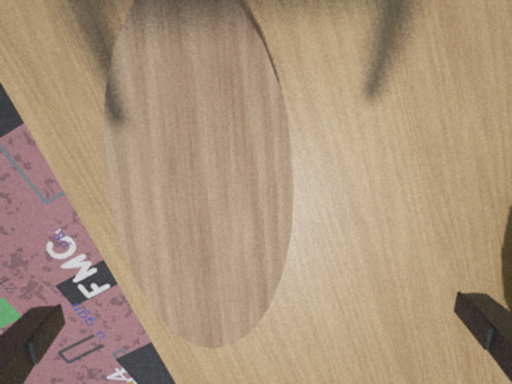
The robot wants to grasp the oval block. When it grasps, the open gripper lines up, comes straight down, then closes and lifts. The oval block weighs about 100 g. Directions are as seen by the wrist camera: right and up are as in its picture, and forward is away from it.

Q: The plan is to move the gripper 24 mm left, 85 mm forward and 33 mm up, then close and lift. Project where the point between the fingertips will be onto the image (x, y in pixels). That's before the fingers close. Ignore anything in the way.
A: (208, 184)

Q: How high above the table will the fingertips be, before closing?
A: 5 mm

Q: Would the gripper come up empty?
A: No

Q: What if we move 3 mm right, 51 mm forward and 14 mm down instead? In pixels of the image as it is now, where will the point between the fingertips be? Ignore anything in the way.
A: (267, 303)

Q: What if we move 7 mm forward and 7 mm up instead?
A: (259, 274)

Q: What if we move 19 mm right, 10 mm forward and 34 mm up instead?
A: (327, 176)

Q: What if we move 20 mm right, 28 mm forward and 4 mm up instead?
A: (318, 268)

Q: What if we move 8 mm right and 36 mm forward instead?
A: (281, 276)

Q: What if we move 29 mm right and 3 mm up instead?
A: (371, 295)

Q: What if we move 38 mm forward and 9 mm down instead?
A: (259, 299)
